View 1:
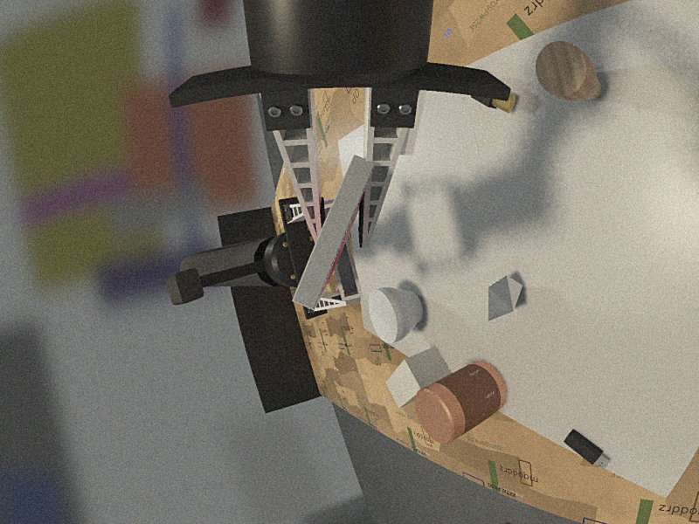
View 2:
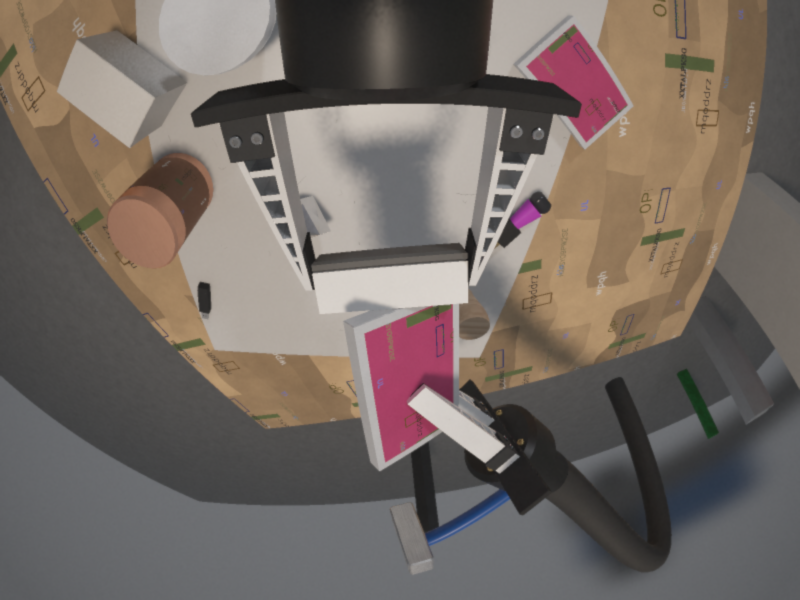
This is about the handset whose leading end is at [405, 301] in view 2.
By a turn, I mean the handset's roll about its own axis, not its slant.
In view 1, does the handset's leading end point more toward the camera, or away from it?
away
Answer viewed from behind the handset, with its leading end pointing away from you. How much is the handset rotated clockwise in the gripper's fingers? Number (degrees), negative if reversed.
24
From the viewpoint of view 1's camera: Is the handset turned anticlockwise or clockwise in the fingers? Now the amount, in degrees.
clockwise, 24°
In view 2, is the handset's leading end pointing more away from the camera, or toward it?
toward
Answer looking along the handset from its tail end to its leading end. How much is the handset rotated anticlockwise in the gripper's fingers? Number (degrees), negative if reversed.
-24
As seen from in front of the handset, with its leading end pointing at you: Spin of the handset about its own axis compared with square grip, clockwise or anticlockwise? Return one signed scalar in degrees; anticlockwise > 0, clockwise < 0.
24
